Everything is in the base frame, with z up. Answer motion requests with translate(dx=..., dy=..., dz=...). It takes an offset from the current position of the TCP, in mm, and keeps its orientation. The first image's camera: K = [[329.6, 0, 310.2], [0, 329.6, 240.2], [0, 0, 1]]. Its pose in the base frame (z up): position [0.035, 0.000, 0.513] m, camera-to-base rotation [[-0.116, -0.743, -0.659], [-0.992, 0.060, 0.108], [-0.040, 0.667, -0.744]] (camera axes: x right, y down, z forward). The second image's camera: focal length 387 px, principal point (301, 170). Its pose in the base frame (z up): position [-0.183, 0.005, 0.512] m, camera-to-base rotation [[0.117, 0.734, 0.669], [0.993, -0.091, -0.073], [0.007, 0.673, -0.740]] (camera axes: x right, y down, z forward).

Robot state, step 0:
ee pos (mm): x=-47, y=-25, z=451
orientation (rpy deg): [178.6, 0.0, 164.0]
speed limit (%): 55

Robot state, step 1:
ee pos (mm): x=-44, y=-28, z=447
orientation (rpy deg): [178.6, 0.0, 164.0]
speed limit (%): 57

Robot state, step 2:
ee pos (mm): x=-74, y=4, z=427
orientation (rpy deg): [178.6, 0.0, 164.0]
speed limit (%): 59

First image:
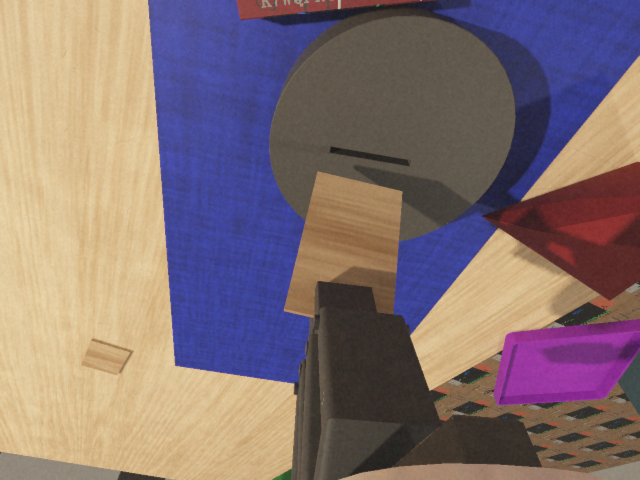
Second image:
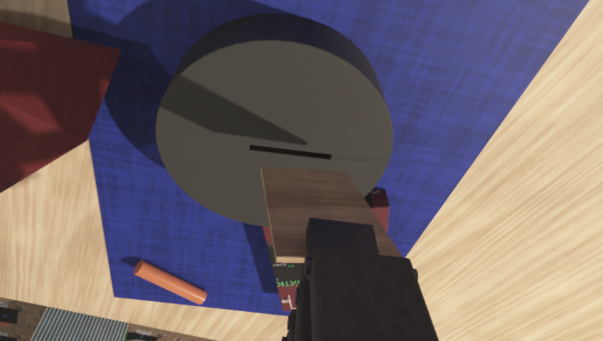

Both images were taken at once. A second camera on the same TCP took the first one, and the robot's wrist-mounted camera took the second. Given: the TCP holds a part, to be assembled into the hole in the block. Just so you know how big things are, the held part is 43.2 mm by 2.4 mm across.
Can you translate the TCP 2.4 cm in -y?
translate(dx=0, dy=-24, dz=0)
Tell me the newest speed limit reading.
59%
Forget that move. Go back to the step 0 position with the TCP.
translate(dx=27, dy=-29, dz=24)
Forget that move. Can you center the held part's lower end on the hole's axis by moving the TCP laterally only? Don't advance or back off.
translate(dx=3, dy=-8, dz=0)
